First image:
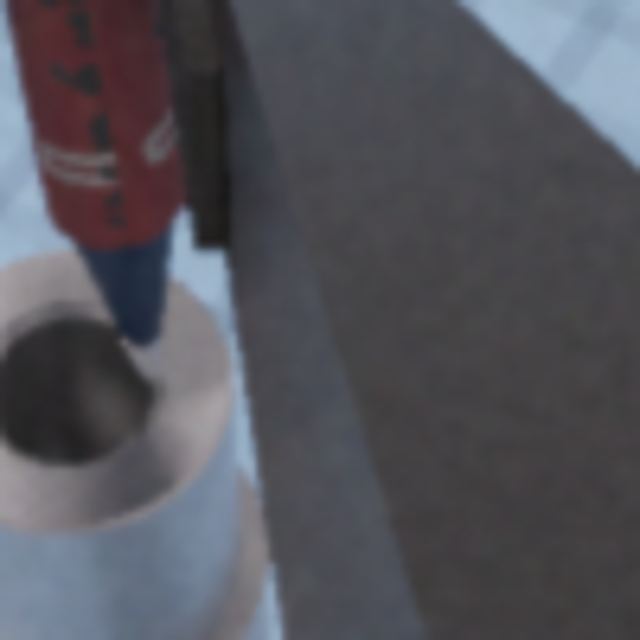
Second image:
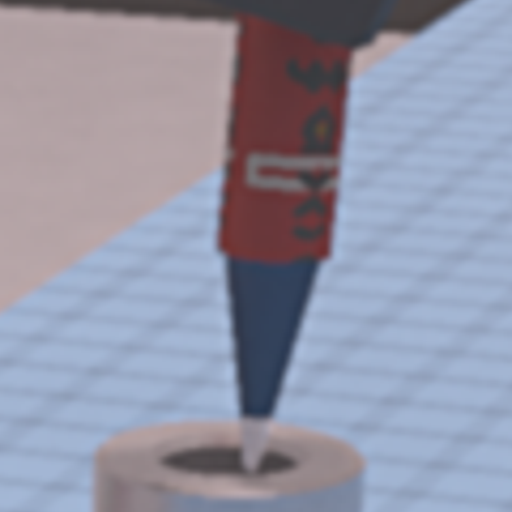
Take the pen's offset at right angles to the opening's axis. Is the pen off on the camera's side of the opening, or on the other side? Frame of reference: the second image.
the camera's side

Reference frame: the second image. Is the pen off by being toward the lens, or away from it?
Toward the lens, 5 mm.

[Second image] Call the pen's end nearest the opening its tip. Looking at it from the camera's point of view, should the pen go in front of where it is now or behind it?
behind

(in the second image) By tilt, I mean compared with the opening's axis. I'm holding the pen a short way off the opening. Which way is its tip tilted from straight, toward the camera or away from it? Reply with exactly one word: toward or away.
toward

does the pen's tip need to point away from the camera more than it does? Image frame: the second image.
yes

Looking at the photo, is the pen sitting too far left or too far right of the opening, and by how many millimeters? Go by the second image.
Too far right, 2 mm

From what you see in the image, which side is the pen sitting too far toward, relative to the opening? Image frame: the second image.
The right

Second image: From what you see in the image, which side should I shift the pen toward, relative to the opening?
The left

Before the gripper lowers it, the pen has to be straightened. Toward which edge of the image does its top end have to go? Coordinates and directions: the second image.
Left
